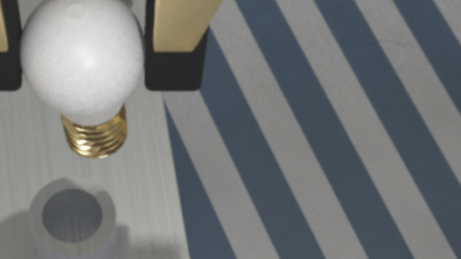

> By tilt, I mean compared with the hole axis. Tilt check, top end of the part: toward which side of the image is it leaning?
Left

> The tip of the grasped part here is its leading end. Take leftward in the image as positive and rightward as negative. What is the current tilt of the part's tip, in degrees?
-4°

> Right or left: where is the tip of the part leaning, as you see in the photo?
right

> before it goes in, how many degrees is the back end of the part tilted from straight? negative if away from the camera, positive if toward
-3°

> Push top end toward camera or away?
toward

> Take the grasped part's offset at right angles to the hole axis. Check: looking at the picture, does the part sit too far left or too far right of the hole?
Too far right

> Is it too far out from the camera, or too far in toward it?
Too far out from the camera, 4 mm.

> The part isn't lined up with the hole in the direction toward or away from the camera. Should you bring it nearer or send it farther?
Nearer
